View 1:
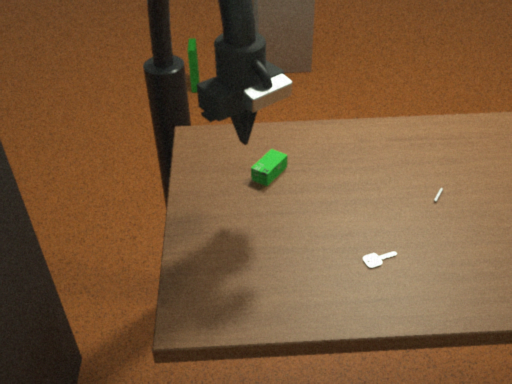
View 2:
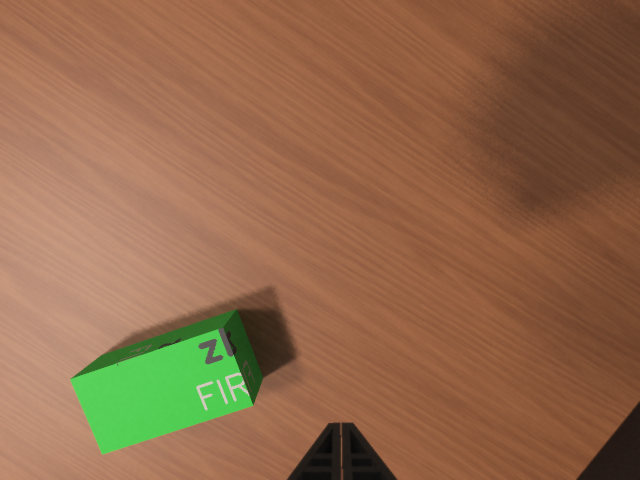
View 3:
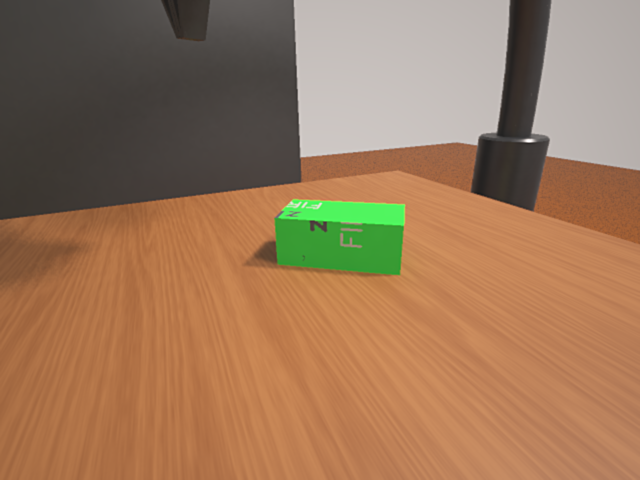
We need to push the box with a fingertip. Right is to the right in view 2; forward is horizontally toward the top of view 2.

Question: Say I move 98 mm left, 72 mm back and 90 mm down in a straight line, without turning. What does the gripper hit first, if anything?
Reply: Nothing
